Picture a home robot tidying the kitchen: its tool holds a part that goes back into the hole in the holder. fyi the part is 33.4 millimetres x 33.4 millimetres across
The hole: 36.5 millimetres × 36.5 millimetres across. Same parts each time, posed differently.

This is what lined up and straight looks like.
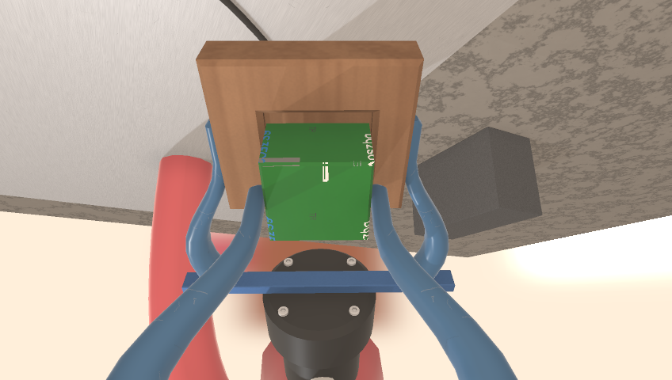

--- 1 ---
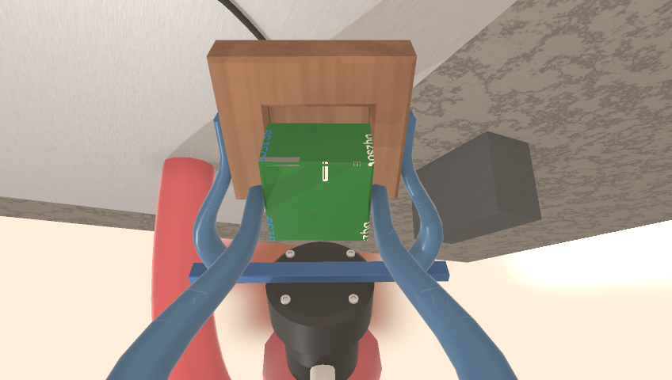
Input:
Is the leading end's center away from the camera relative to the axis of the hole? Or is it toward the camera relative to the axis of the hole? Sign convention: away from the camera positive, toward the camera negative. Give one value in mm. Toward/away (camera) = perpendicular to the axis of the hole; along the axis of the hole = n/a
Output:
-3
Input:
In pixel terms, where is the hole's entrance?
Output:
[320, 151]
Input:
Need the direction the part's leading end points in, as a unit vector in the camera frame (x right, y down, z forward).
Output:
[0.01, -0.66, 0.75]

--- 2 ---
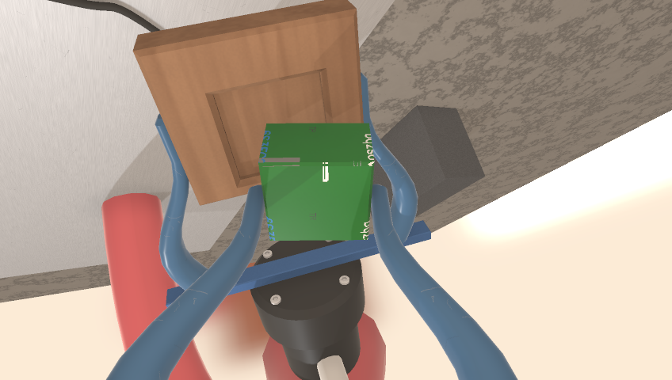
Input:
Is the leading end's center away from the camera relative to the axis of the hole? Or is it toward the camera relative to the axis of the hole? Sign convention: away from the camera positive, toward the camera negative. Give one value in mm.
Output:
10
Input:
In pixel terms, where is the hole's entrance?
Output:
[278, 132]
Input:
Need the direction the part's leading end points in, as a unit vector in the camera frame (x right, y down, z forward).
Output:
[-0.01, -0.66, 0.75]

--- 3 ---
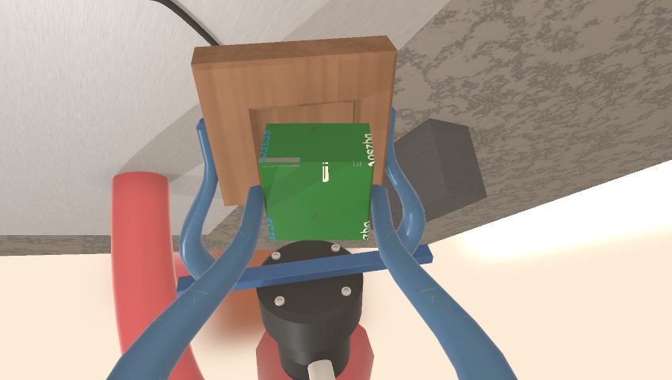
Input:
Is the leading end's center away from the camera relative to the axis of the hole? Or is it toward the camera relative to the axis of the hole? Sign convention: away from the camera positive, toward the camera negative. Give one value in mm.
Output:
-4
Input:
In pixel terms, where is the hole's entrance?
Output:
[308, 150]
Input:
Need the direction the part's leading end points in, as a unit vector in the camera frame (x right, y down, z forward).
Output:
[-0.01, -0.66, 0.75]
